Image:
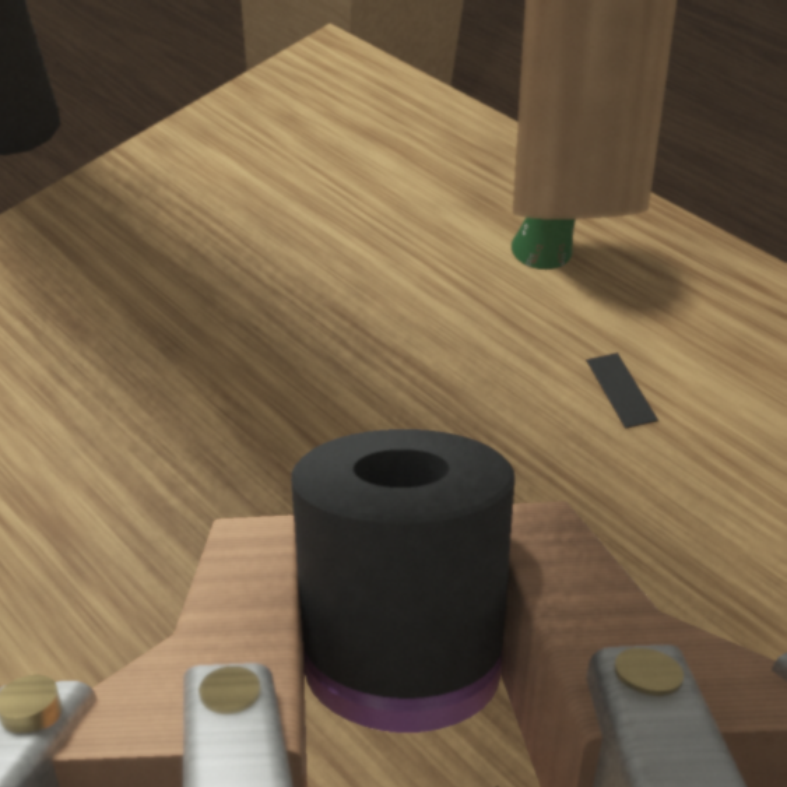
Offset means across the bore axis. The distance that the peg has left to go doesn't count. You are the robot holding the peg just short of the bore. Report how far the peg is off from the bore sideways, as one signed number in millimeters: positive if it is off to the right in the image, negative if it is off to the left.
+11.7 mm
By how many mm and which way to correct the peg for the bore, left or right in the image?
11.7 mm left
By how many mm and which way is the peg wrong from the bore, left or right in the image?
11.7 mm right
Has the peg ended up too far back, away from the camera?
No
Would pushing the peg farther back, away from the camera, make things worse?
No
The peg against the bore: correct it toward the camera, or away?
away
